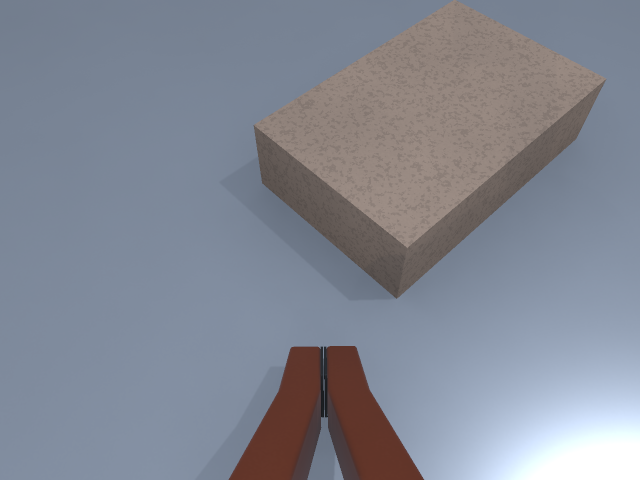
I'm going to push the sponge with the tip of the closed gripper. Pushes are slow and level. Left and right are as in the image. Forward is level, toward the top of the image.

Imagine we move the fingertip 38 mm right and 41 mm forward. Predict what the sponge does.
It slides, and turns counterclockwise by about 10° (seen from above).
